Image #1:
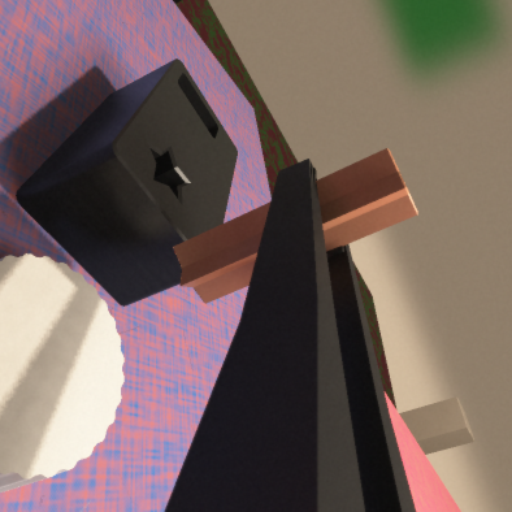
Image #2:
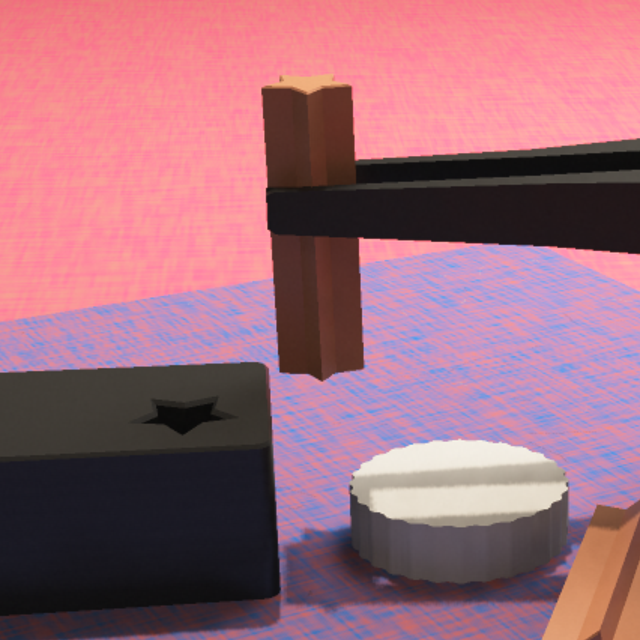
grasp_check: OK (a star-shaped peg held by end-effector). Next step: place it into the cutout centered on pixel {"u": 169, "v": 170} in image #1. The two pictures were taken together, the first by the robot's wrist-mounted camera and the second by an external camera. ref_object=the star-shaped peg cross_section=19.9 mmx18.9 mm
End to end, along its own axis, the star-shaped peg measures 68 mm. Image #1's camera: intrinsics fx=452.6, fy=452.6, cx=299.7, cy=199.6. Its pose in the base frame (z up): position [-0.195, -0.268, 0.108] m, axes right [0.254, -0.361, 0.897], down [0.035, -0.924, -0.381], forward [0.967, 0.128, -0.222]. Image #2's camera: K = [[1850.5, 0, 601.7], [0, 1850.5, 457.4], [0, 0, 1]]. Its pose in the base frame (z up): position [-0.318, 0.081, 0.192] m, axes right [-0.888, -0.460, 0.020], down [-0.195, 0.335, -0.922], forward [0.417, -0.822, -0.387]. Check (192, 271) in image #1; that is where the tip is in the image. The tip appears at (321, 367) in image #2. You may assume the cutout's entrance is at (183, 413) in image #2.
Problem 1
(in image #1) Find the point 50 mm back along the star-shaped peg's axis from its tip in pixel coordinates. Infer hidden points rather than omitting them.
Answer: (341, 205)
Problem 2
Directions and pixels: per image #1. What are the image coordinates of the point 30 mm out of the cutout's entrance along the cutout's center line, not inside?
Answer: (246, 134)
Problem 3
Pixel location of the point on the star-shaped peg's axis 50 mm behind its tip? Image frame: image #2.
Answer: (310, 162)
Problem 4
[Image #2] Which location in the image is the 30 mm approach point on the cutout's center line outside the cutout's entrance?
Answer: (174, 286)
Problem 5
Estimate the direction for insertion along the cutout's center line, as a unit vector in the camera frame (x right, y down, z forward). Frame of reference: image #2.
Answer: [-0.02, 0.92, 0.39]
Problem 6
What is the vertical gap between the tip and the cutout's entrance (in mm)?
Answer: 2.3 mm
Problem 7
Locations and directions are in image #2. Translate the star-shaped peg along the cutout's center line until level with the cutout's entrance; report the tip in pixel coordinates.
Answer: (322, 376)
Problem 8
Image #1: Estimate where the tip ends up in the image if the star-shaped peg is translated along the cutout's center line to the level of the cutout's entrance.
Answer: (185, 274)
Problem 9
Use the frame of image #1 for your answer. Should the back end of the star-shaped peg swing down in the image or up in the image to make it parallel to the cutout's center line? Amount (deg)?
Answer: Down, 1°
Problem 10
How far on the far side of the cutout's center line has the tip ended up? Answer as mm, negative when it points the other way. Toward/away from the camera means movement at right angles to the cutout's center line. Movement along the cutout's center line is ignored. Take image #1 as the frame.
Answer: -19.5
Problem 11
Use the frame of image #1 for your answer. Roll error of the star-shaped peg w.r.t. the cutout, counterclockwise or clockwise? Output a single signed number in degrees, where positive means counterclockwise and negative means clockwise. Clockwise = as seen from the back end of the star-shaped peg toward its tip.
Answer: -2
